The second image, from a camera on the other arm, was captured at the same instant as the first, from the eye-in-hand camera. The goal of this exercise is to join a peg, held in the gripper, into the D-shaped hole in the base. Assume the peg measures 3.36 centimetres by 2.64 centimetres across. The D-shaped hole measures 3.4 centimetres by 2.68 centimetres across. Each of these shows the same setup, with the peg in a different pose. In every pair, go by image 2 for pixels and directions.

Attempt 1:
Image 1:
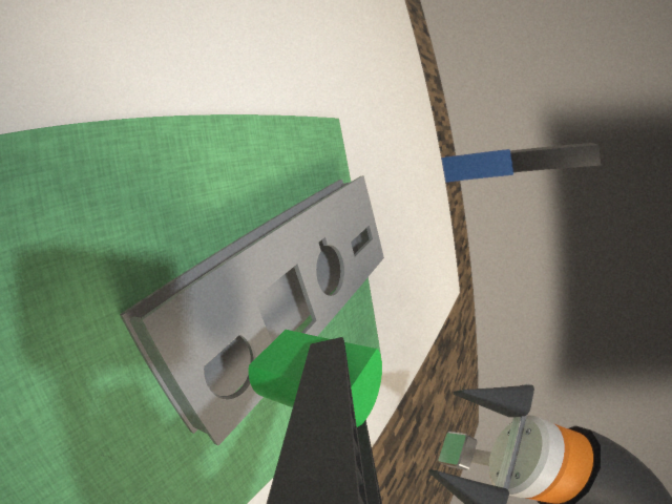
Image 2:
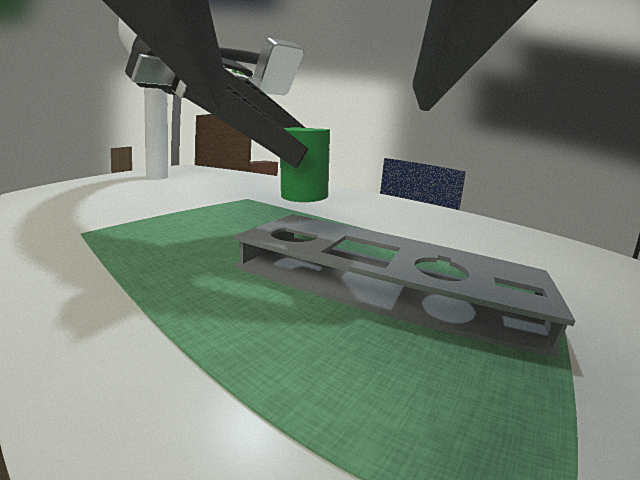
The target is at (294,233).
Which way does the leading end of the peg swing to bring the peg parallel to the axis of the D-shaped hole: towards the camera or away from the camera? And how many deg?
towards, 6 degrees
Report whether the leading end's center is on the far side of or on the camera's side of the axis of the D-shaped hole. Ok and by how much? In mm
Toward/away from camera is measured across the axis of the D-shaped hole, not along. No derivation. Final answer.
far side, 2.1 mm
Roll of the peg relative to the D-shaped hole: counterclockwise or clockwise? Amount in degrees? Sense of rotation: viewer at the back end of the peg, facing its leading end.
0 degrees
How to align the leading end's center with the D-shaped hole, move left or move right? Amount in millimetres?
left, 5.6 mm
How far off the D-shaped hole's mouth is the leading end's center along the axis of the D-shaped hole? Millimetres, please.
28.2 mm

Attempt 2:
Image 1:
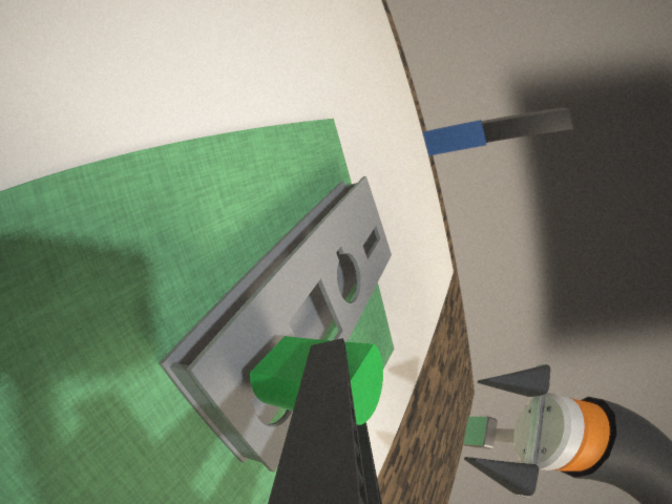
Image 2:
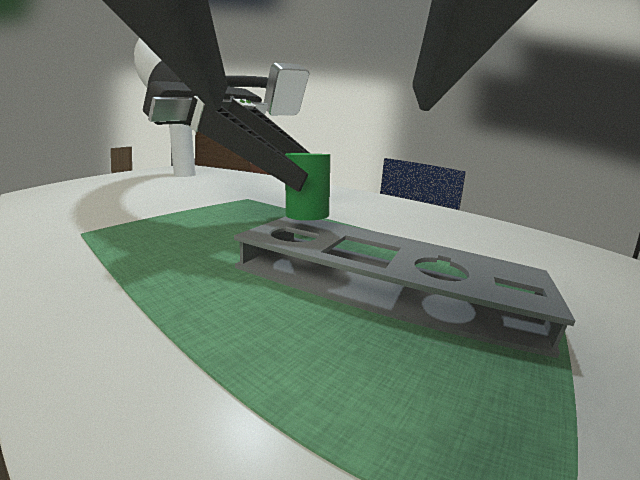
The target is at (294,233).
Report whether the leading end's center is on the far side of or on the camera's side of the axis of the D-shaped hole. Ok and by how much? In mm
far side, 17.1 mm
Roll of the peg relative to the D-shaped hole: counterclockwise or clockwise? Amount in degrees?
clockwise, 6 degrees
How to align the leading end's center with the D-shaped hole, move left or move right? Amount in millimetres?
left, 8.9 mm
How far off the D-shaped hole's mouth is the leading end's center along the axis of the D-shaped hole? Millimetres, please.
10.2 mm

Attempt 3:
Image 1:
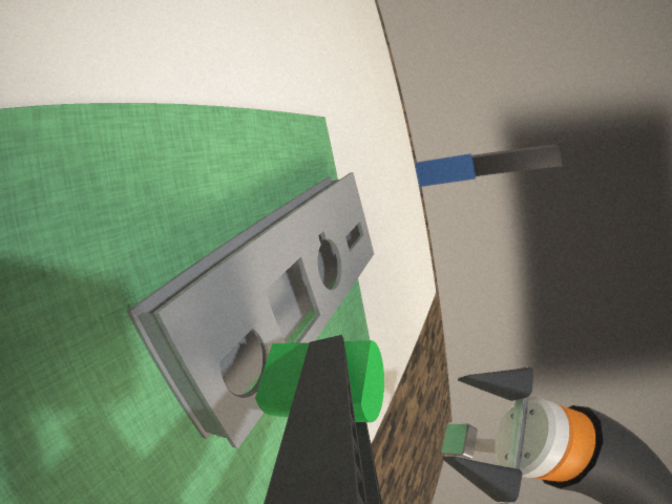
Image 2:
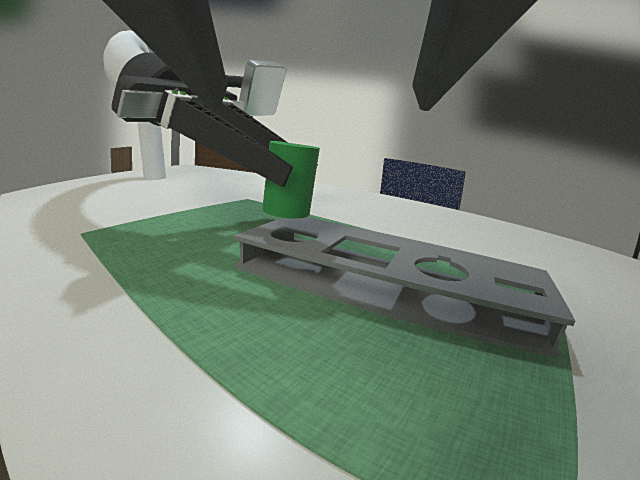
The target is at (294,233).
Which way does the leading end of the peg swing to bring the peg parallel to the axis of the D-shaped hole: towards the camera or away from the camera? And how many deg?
towards, 2 degrees
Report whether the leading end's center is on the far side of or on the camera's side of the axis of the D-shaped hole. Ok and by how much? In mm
camera's side, 2.4 mm
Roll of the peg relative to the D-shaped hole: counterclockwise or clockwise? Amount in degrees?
counterclockwise, 21 degrees
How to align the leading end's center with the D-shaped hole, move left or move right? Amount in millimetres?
right, 6.7 mm
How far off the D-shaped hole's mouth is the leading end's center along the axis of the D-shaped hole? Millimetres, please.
17.2 mm
